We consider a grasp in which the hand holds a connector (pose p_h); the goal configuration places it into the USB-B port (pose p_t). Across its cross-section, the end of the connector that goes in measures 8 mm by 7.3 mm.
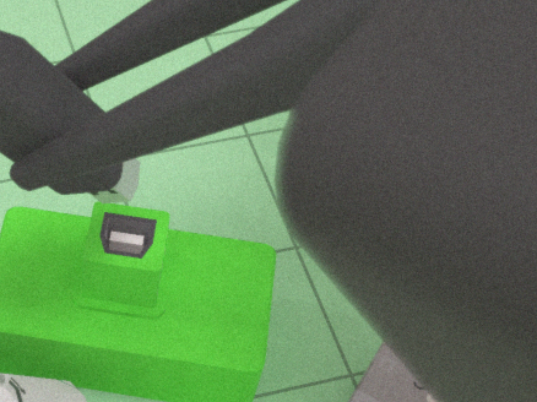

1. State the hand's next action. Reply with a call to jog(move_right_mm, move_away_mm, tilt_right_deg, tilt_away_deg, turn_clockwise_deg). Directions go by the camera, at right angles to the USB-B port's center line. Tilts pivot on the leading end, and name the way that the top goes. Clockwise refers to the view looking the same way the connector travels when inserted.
jog(2.3, 2.4, 26, 19, 0)
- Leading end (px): (118, 183)
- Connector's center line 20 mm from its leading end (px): (67, 142)
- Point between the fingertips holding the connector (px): (29, 134)
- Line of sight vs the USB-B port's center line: 36 degrees
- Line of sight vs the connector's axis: 33 degrees
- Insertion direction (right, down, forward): [-0.02, 0.52, 0.85]
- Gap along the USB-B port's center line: 19 mm
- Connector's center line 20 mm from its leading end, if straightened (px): (124, 107)
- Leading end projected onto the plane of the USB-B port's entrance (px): (114, 244)
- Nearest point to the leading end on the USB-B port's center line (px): (132, 174)
